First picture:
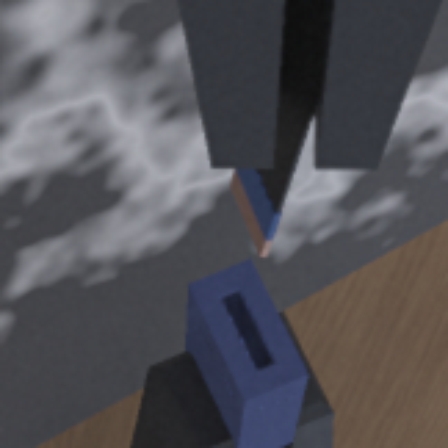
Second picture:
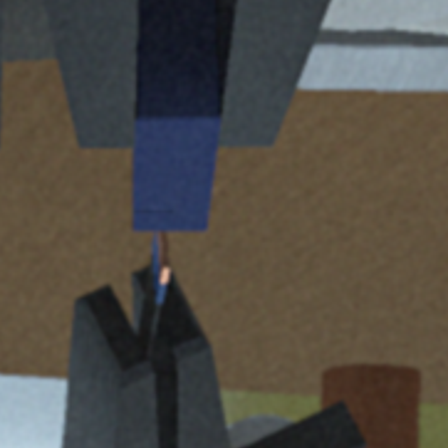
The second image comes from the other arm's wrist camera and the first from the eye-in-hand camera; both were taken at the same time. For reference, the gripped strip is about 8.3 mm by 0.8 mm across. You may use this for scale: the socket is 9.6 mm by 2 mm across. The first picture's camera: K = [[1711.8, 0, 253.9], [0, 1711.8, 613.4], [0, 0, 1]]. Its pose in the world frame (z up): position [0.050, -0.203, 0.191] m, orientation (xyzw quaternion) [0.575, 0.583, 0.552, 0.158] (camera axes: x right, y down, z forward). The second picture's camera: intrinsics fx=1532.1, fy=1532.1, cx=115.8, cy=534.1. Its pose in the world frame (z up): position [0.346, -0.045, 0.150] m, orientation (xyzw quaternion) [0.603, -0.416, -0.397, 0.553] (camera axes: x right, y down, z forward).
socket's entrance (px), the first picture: (248, 329)
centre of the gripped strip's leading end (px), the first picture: (248, 220)
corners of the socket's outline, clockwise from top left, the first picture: (222, 296), (238, 290), (273, 361), (257, 368)
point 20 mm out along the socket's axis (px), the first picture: (258, 253)
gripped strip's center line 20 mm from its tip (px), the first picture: (277, 123)
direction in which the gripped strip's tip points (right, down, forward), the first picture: [-0.13, 0.21, 0.97]
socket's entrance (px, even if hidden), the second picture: (168, 166)
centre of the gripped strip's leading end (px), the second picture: (164, 238)
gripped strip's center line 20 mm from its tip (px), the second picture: (150, 306)
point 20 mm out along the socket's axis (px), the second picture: (163, 243)
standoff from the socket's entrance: 23.3 mm
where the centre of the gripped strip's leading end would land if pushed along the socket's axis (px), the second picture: (170, 146)
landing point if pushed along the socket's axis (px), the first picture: (237, 312)

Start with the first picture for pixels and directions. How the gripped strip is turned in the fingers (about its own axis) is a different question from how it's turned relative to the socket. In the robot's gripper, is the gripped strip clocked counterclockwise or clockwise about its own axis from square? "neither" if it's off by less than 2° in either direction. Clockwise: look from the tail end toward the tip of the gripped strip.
counterclockwise

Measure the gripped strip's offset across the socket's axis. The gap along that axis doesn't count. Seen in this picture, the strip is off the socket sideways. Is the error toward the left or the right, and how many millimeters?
Toward the left, 1.4 mm

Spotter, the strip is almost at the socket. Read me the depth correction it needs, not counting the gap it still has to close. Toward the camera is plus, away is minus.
+1.8 mm

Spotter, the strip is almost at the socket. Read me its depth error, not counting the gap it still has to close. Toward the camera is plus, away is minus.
-1.8 mm

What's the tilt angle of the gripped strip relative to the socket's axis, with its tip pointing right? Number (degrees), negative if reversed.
-4.6

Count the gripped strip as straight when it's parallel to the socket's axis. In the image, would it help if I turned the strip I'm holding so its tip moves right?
Yes

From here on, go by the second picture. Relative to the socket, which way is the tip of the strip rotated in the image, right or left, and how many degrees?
Right, 3.6 degrees

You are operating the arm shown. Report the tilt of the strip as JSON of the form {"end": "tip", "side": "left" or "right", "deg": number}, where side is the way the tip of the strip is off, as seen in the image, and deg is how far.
{"end": "tip", "side": "right", "deg": 3.6}
